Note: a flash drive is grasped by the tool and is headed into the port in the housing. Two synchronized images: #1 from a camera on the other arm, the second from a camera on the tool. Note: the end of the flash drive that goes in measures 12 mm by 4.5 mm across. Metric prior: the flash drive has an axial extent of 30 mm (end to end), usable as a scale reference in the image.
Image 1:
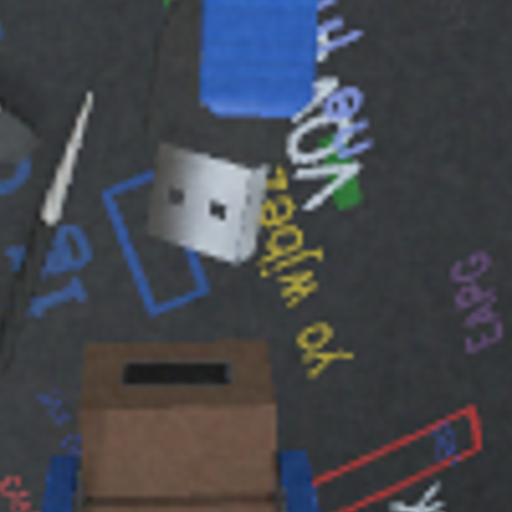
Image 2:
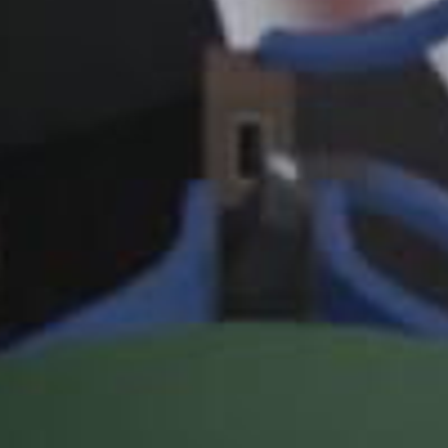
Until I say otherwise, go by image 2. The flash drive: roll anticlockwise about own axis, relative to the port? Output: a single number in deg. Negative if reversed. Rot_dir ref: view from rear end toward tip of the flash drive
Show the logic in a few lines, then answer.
Across its tip, its midline runs from (252, 182) to (276, 195)
Matched to the port, that would run from (250, 188) to (278, 188)
So it's rolled about 30° clockwise
Answer: -30

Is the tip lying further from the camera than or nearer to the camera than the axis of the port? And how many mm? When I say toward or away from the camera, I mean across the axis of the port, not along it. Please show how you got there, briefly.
Image 2: tip at (264, 188), port at (249, 151)
Image 1: tip at (198, 244), port at (177, 374)
Let g be the gap along the axis, d the offset away from image 2's camera, and s the offset to the right in image 2
s ≈ 1.8 mm
In image 2 it looks 6.2 mm out along the axis: 0.46 g + 0.89 d - 0.01 s = 6.2
In image 1 it looks 14.8 mm out along the axis: 0.85 g - 0.05 d - 0.53 s = 14.8
Solving: g = 18.4 mm, d = -2.5 mm
Answer: Nearer, 2.5 mm

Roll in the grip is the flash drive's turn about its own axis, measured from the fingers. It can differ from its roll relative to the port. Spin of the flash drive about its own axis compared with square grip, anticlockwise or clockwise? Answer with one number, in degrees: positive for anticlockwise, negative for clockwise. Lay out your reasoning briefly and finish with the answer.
Across its tip, its midline runs from (252, 182) to (276, 195)
Square in the fingers, that would run from (250, 188) to (278, 188)
So it's rolled about 30° clockwise
Answer: -30

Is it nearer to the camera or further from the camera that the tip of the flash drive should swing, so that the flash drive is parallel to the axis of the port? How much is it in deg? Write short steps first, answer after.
If it were straight, the flash drive would be seen about 29° from end-on
It's seen about 20° from end-on
Its rear end leans 29 - 20 = 9° nearer to the camera, so its tip points further from the camera
Answer: Nearer, 9°
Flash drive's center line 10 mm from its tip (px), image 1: (211, 163)
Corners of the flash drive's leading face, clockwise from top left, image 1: (143, 234), (162, 223), (254, 254), (236, 265)
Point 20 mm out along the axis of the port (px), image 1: (174, 227)
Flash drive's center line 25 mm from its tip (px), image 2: (262, 248)
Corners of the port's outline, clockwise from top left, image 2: (236, 120), (264, 120), (263, 181), (235, 181)
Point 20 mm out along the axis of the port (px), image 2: (254, 207)
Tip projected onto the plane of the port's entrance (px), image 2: (259, 137)
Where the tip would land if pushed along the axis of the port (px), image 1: (200, 380)

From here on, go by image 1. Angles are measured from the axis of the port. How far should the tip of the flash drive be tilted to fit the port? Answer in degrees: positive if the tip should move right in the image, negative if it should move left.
+9°

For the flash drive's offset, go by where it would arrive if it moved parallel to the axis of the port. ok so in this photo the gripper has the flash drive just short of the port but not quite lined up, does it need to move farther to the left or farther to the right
farther to the left

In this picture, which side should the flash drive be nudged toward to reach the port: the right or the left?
It should be nudged toward the left.
